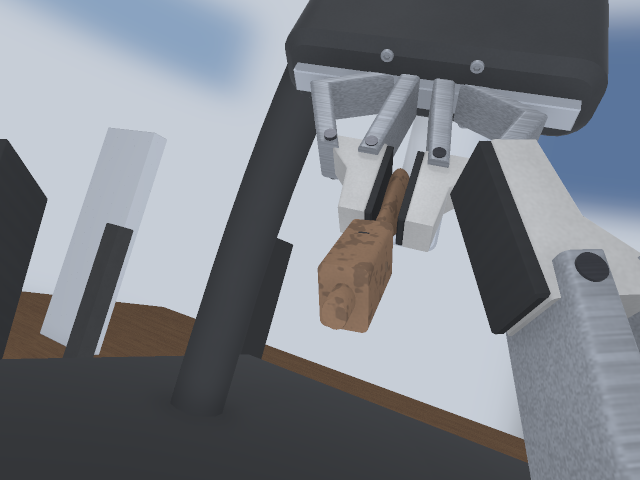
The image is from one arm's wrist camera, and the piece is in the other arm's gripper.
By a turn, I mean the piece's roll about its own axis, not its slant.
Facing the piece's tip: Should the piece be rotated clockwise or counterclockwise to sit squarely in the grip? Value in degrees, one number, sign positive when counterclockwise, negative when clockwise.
-7.6
